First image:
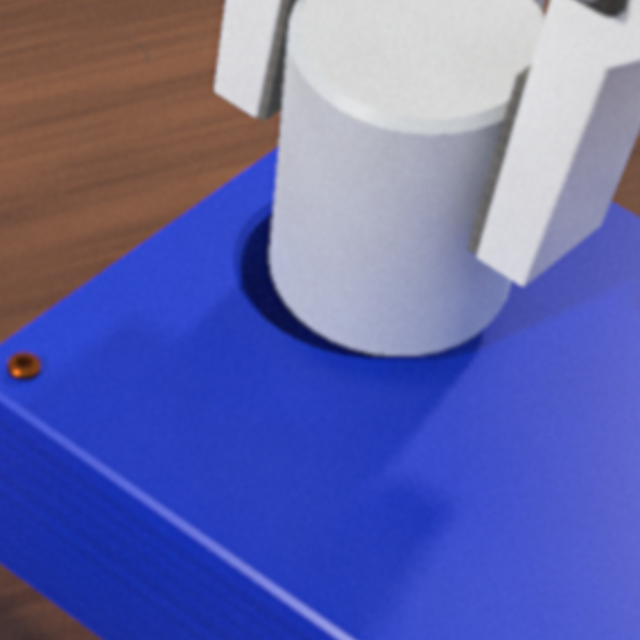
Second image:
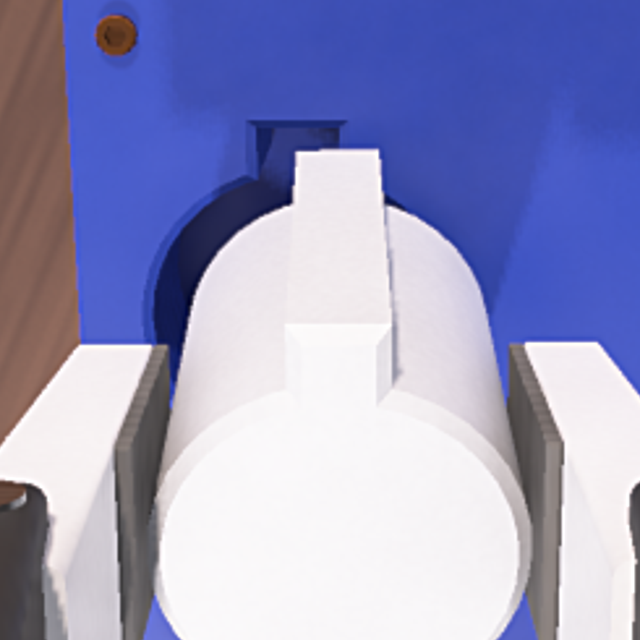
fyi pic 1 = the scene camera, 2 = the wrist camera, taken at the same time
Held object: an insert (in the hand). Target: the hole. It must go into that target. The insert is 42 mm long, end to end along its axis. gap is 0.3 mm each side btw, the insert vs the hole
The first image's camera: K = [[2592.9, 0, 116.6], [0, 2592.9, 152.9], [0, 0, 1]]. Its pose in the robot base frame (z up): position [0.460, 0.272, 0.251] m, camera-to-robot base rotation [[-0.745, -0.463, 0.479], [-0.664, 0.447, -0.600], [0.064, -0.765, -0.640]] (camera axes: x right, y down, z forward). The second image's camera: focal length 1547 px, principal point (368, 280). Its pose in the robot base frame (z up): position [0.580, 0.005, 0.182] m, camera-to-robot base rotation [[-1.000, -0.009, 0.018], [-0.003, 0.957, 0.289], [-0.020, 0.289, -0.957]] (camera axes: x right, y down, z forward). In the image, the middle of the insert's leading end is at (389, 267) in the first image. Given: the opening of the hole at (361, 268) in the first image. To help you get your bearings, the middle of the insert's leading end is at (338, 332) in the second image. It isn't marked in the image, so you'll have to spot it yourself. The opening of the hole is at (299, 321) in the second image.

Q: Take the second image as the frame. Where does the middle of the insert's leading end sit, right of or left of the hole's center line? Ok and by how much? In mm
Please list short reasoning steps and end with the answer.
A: Leading end at (338, 332), hole at (299, 321)
Gap along the axis ≈ 3.1 mm
Pushed straight in, it lands at (339, 323)
Its miss has a component of 40.6 px right
Scale that way ≈ 9.47 px/mm
Offset = 40.6 / 9.47 = 4.3 mm
=> right, 4.3 mm
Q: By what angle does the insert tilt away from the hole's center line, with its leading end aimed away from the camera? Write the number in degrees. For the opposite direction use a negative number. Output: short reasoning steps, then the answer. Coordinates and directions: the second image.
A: If it were straight, the insert would be seen about 19° from end-on
It's seen about 26° from end-on
Its tail end leans 26 - 19 = 7° farther from the camera, so its leading end points closer to the camera
=> -7
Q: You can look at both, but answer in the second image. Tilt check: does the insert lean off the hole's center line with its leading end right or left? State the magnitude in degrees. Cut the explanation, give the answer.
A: left, 3 deg
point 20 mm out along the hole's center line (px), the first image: (380, 149)
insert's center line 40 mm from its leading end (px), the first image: (420, 42)
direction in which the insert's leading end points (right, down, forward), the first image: [-0.01, 0.69, 0.73]
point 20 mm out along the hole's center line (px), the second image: (285, 388)
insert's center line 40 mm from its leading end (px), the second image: (339, 549)
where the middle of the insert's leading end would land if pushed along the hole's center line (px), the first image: (386, 285)
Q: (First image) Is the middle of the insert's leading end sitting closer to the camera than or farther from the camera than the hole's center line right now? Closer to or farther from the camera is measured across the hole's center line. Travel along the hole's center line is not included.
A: closer
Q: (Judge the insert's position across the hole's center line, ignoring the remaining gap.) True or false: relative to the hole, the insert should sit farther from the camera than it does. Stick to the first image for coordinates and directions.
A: True
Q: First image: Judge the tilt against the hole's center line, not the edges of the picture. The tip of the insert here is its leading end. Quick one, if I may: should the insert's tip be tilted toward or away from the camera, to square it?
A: Toward
